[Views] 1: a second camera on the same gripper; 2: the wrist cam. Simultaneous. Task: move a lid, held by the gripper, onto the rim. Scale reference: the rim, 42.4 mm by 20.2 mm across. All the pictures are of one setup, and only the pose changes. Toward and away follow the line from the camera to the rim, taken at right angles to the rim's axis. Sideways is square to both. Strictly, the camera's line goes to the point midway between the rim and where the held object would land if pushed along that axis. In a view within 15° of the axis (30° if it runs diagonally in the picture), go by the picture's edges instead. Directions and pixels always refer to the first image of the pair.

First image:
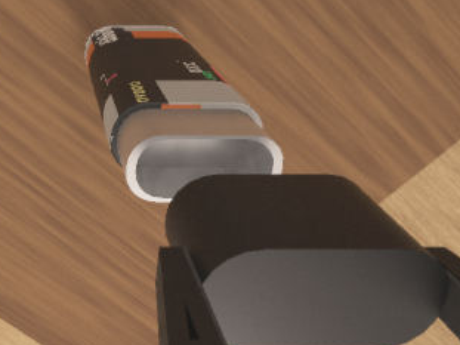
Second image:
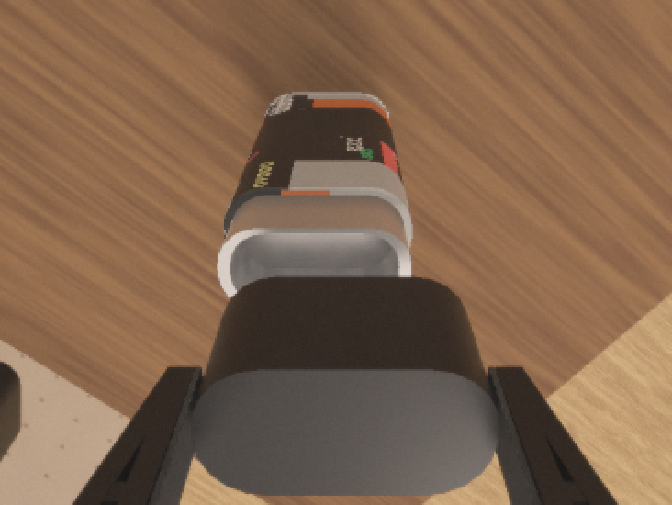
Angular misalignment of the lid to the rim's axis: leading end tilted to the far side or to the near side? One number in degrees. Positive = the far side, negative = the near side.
0
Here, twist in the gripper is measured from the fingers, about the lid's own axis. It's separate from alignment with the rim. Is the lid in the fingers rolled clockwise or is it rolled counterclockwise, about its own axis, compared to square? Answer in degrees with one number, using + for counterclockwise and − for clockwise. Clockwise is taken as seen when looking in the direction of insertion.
0
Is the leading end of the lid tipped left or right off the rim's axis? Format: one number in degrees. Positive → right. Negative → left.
0
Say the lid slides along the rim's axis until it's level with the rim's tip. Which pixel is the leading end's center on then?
[229, 167]

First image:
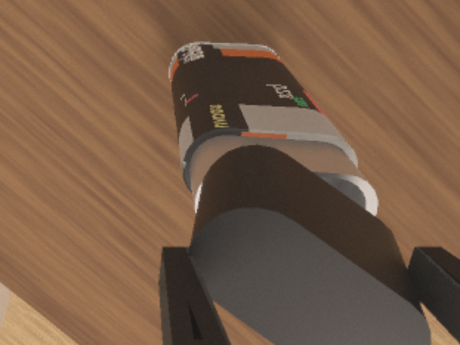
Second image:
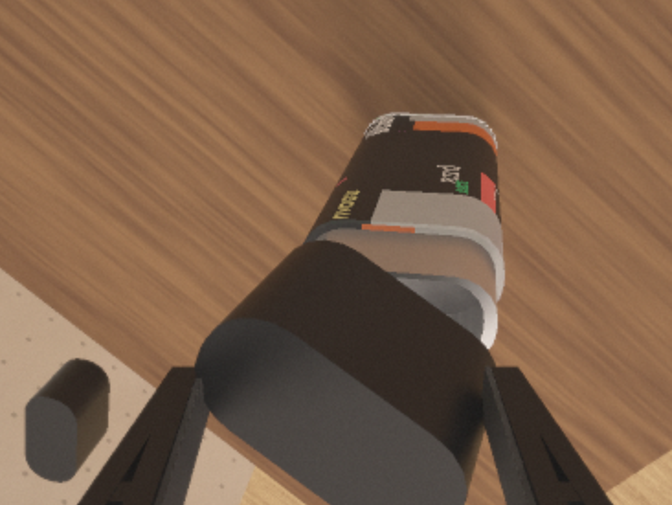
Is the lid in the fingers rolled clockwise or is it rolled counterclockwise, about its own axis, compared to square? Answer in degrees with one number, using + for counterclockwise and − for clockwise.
-31
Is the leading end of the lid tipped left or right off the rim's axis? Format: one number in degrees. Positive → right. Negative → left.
9
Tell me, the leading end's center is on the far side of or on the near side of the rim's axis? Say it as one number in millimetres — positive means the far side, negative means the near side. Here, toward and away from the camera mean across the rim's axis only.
-2.0
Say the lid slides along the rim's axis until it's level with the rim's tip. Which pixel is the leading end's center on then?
[285, 198]

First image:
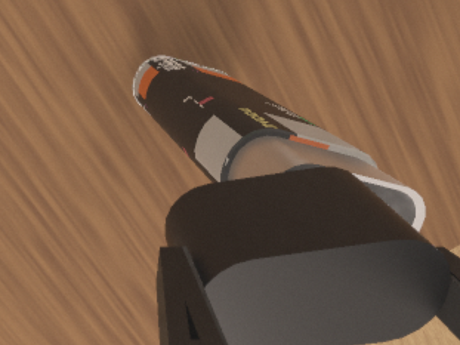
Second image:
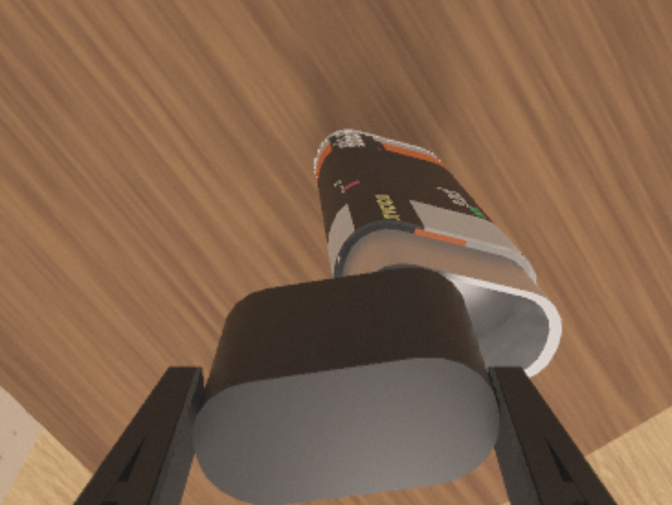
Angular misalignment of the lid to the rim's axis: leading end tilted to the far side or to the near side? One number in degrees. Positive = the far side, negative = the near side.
1
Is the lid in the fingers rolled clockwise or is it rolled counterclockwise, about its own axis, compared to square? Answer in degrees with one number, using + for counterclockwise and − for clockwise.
10
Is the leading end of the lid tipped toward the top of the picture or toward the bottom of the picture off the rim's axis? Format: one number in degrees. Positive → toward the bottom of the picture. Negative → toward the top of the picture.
-6
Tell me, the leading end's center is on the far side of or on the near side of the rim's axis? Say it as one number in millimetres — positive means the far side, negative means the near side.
-18.0
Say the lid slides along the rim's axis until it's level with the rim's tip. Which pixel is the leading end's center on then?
[255, 211]
